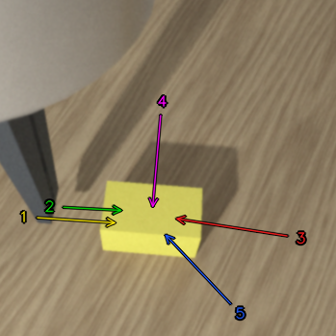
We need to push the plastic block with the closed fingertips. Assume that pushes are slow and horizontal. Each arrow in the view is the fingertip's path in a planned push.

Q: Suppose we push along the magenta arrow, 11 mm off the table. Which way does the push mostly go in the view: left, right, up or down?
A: down

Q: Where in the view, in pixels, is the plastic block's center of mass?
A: (151, 219)

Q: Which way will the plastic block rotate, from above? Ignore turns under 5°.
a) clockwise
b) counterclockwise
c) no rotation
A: c
